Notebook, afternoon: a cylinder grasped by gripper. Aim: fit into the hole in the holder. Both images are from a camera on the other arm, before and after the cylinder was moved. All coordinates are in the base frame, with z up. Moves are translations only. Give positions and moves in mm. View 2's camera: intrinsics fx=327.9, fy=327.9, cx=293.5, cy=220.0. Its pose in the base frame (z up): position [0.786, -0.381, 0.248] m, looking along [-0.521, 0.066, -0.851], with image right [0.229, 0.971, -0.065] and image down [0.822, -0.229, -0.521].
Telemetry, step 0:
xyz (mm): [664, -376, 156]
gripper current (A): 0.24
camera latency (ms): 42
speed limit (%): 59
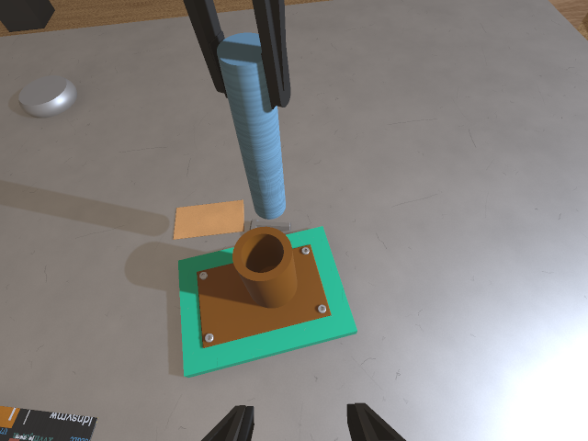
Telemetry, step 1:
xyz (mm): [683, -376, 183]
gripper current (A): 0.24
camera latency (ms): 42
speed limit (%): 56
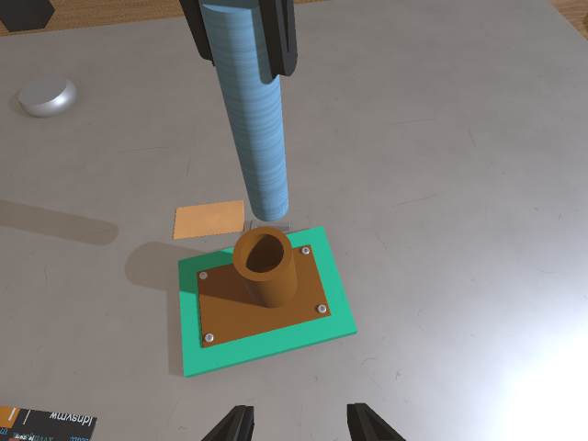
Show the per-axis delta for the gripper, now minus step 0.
[19, 0, 27]
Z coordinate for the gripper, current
183
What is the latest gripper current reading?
0.24 A
